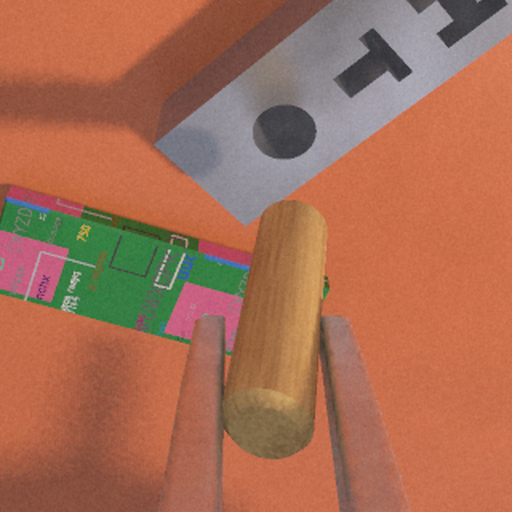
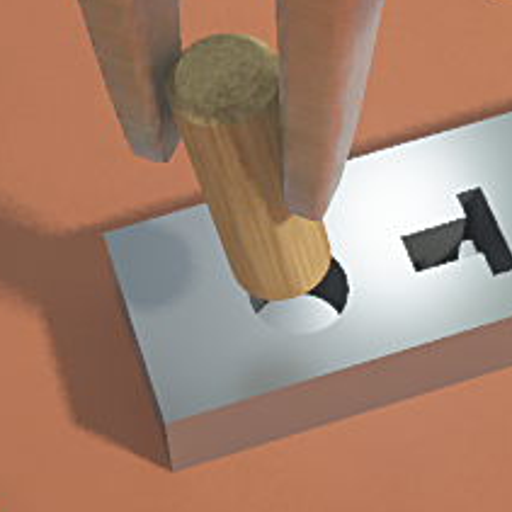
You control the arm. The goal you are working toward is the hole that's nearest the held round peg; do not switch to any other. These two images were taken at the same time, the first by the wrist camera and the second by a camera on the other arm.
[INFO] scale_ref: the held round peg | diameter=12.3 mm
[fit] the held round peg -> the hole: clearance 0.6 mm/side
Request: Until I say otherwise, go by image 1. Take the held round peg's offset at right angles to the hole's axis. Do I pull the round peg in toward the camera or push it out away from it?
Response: Pull it in toward the camera, 6.5 mm.
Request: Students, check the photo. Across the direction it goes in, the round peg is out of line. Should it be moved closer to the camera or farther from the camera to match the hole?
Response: Closer
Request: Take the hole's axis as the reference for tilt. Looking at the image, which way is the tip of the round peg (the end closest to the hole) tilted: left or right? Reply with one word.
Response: right
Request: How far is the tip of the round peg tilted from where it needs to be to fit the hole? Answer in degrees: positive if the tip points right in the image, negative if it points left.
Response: +10°
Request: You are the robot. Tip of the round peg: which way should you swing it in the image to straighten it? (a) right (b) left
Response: b
